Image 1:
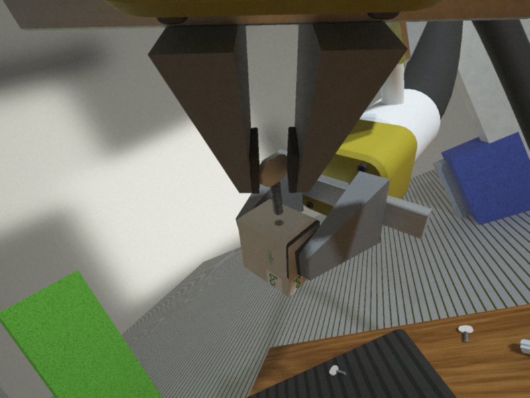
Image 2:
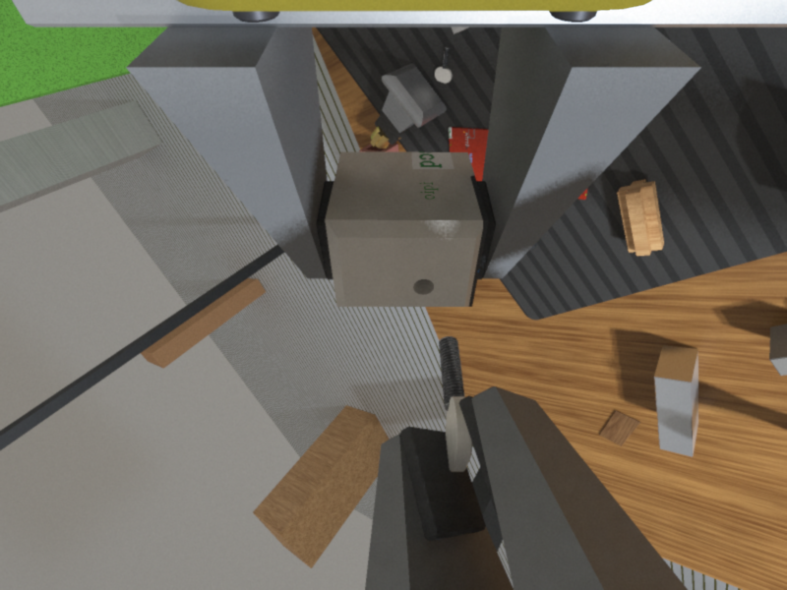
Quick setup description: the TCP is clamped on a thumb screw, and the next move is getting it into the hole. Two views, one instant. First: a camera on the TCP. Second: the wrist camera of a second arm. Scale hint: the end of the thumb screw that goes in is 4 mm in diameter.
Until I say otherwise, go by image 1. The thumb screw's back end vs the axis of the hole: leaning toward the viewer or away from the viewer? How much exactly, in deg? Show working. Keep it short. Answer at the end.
Tip at (278, 212)
20 mm back along its center line: (273, 168)
If it were straight, that would be at (276, 166)
The difference has a component of 1.5 px toward the viewer
At about 1.19 px/mm, that's 1.5 / 1.19 = 1.3 mm
Its back end leans asin(1.3 / 20) = 4° that way, so its tip points away from the viewer
Answer: toward, 4°

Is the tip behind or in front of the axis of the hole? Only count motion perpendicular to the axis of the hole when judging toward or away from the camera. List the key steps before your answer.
Image 1: tip at (278, 212), hole at (279, 222)
Image 2: tip at (448, 341), hole at (423, 287)
Let g be the gap along the axis, d the offset away from image 1's camera, and s the offset to the right in image 1
s ≈ -0.1 mm
In image 1 it looks 4.2 mm out along the axis: 0.8 g + 0.6 d = 4.2
In image 2 it looks 11.4 mm out along the axis: 0.66 g - 0.61 d - 0.44 s = 11.4
Solving: g = 10.6 mm, d = -7.1 mm
Answer: in front
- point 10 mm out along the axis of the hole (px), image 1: (278, 203)
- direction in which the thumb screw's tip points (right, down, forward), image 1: [0.12, 0.80, 0.59]
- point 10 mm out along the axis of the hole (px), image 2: (426, 321)
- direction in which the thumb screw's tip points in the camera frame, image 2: [0.00, -0.75, 0.66]
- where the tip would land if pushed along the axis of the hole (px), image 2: (443, 305)
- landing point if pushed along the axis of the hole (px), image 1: (279, 232)

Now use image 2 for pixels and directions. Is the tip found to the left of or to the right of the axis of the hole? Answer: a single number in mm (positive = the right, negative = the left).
+3.9

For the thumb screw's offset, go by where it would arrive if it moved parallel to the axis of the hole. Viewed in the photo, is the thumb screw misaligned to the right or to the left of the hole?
Right
